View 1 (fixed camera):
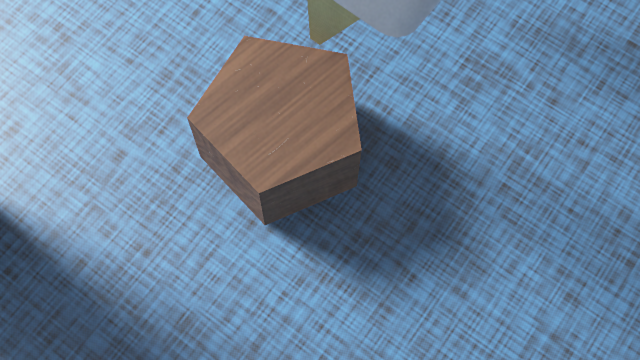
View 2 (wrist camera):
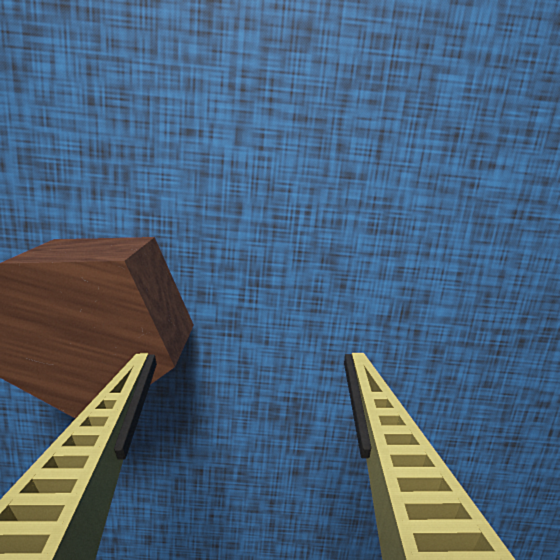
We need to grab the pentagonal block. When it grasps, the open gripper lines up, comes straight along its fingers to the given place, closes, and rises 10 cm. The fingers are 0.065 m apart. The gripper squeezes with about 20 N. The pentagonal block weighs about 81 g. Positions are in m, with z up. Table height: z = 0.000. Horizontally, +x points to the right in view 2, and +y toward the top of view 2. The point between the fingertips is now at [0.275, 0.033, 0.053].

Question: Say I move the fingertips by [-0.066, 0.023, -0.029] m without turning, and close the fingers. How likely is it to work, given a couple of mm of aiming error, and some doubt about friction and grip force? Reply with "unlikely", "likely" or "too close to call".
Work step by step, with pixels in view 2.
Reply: Open fingertips: [3, 270] and [169, 269]
Their height above the table: 0.024 m
Way in: clear.
The fingers overlap it by 0.017 m from their tips.
Width at the pads: 0.053 m
Once gripped, the pads press on it about 20° from head-on.
Weight: about 81 g
Center of mass: [96, 320]
The pads can hold that.
Answer: likely

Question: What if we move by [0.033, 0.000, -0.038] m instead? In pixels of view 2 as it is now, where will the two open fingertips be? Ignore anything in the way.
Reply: [256, 316] and [408, 316]

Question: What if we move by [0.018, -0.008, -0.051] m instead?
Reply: [225, 321] and [365, 321]

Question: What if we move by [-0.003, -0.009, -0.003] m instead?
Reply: [152, 378] and [333, 377]

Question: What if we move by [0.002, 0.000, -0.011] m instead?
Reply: [169, 344] and [345, 343]

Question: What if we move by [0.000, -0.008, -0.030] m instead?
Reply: [178, 342] and [334, 341]
